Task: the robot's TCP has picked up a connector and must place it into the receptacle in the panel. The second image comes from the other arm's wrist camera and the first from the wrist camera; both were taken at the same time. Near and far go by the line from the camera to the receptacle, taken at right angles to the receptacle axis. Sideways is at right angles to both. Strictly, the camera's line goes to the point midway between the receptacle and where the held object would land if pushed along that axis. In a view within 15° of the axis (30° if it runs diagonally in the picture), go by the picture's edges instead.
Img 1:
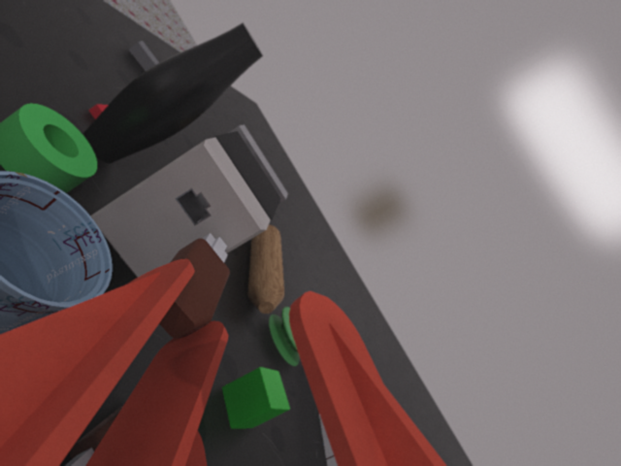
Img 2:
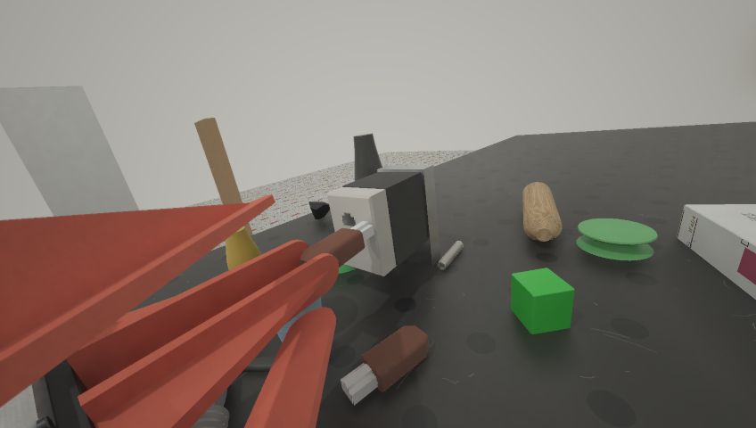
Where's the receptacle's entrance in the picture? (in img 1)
(193,207)

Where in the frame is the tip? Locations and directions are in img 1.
(212,247)

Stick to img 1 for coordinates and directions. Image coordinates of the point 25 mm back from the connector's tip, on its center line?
(197,275)

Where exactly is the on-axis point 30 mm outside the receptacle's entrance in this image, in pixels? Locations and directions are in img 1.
(165,228)

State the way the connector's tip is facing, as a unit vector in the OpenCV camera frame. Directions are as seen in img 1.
[-0.02, -0.35, 0.94]

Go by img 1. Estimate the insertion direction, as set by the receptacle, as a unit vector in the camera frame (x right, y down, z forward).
[0.01, -0.30, 0.96]

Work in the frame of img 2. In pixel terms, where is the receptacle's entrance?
(348,221)

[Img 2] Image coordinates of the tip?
(366,228)

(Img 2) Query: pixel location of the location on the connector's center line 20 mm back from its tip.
(347,241)

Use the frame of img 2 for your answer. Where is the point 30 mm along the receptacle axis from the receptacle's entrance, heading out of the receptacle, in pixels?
(316,238)

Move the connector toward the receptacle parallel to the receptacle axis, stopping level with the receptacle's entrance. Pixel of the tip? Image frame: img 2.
(368,227)

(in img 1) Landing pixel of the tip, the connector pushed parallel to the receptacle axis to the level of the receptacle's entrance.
(213,246)

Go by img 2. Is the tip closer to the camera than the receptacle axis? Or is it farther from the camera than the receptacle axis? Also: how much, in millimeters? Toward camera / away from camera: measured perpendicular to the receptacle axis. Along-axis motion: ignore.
15 mm closer

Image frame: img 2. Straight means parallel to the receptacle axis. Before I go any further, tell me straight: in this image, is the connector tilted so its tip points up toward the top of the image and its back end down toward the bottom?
Yes

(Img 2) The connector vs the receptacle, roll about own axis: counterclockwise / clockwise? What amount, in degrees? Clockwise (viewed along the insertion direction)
1 degree counterclockwise

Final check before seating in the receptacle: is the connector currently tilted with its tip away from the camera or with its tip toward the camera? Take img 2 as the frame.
It is tilted with its tip 3° away from the camera.

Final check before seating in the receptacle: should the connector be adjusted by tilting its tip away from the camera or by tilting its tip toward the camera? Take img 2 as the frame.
It should be adjusted by tilting its tip 3° toward the camera.

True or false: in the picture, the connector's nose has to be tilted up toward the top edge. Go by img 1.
False

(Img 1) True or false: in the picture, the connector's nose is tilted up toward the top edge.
True

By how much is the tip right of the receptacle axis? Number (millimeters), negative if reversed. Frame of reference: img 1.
7
